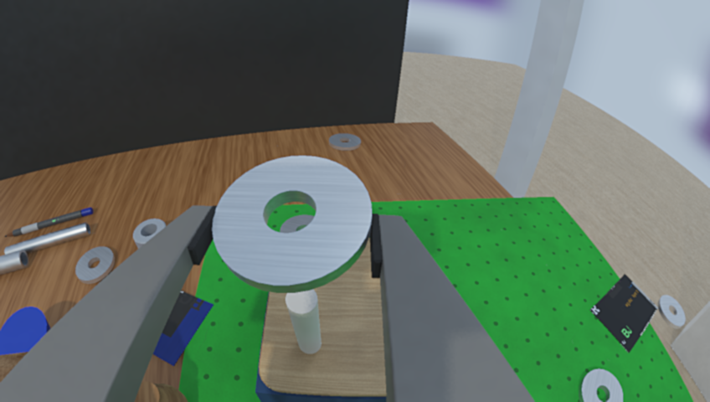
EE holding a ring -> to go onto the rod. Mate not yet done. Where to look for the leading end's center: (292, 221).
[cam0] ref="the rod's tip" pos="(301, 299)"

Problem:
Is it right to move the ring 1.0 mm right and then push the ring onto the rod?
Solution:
Not yet. That move goes the wrong way. Tilt the ring's rear end 5° right, pivoting on its leading end. Move the ring 1.0 mm left. Then slide it straight on.

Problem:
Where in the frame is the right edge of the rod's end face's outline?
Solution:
(317, 296)

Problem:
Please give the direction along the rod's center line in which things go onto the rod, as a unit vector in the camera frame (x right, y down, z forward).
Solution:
[-0.06, 0.66, 0.75]

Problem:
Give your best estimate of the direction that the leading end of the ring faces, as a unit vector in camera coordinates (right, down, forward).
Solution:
[0.02, 0.63, 0.77]

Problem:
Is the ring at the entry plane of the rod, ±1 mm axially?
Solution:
no

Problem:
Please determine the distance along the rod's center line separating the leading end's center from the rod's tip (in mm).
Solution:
45.8 mm
